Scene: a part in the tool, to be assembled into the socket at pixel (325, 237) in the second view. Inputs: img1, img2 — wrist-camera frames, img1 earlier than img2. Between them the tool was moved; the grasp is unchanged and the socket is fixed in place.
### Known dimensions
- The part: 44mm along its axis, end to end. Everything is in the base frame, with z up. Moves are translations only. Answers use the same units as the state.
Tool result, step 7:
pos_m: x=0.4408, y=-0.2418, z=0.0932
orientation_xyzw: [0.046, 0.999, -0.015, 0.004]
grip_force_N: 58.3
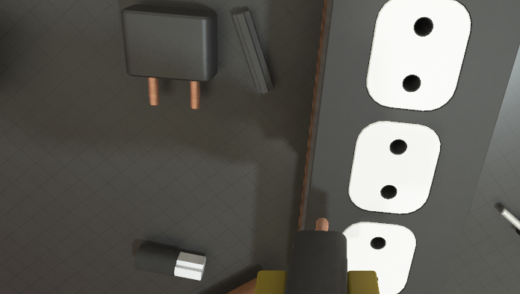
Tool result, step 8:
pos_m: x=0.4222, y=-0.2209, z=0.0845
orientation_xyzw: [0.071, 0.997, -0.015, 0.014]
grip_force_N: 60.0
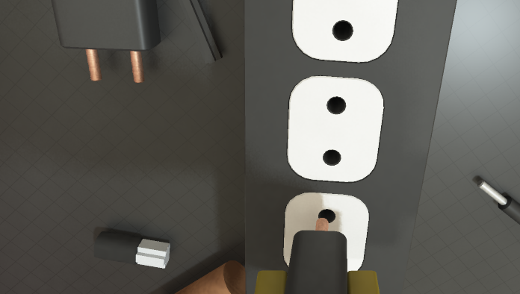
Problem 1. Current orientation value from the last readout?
[0.071, 0.997, -0.015, 0.014]
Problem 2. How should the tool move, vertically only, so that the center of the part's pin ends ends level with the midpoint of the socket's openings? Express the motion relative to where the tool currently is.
x=0.0000, y=0.0000, z=-0.0017
